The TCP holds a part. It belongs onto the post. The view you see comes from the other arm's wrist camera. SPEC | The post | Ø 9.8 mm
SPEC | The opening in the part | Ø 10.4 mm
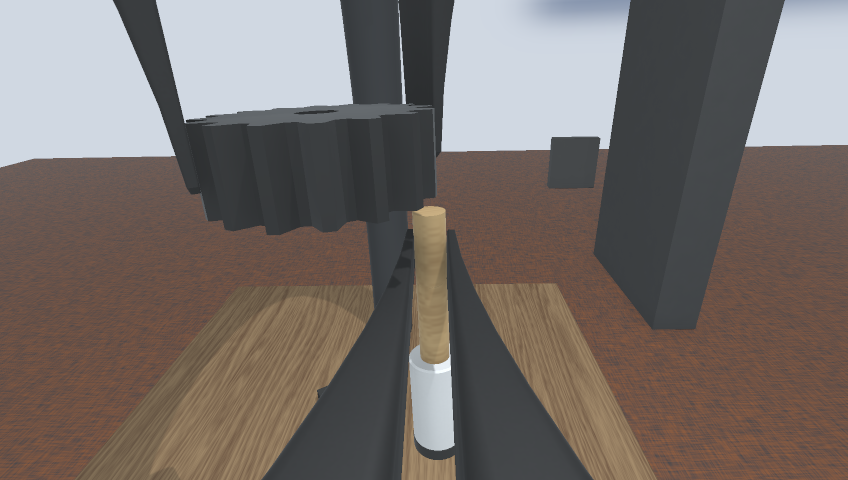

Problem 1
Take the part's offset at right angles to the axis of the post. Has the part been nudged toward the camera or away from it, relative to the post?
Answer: Toward it
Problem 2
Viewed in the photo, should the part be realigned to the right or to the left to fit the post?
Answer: Right
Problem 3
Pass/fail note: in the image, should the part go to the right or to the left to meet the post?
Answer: To the right
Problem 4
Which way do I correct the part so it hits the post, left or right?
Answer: right
